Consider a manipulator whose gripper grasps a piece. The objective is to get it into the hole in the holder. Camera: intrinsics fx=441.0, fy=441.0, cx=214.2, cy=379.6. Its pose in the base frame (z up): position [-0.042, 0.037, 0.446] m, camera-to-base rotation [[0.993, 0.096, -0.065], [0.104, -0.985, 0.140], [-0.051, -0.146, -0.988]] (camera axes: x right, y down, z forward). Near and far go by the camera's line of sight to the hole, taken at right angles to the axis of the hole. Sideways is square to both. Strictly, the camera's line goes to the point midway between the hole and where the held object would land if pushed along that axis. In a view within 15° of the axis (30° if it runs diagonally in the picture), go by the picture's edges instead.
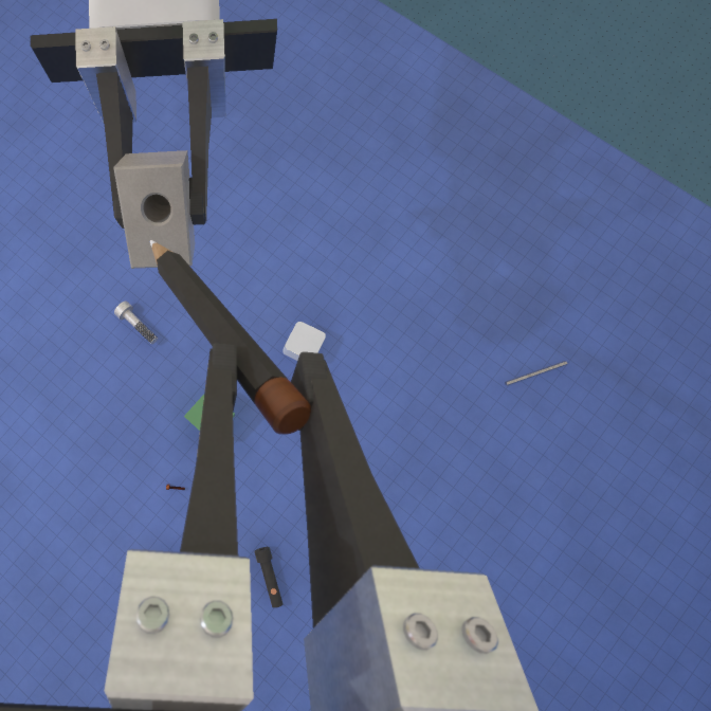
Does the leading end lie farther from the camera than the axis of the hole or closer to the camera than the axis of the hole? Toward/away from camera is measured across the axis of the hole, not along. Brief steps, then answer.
Leading end at [151, 241], hole at [156, 209]
Gap along the axis ≈ 10.7 mm
Pushed straight in, it lands at [154, 232]
Its miss has a component of 21.7 px farther from the camera
Scale that way ≈ 2.36 px/mm
Offset = 21.7 / 2.36 = 9.2 mm
Answer: Farther

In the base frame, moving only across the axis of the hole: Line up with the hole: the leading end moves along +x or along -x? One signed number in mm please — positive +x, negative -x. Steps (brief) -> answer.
Move right ≈ -2.4 mm, along [0.92, -0.21, -0.34]
Move farther from the camera ≈ -9.2 mm, along [-0.39, -0.68, -0.62]
x: -2.4 × 0.92 + -9.2 × -0.39 = 1.4 mm
Answer: 1.4

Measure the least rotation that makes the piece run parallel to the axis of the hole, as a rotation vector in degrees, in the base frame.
[-3, -18, -17]

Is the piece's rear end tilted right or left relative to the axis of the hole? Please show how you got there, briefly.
Leading end at [151, 241]
50 mm back along its center line: [197, 299]
If it were straight, that would be at [130, 296]
The difference has a component of 63.8 px right
At about 3.18 px/mm, that's 63.8 / 3.18 = 20.1 mm
Its rear end leans asin(20.1 / 50) = 24° that way, so its leading end points left
Answer: Right

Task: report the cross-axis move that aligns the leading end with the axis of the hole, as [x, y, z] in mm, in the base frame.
[1.4, 6.7, 6.5]
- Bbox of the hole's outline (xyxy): [143, 195, 170, 223]
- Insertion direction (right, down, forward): [0.01, -0.60, 0.80]
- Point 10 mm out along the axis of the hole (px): [153, 216]
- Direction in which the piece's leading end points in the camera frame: [-0.40, -0.60, 0.69]
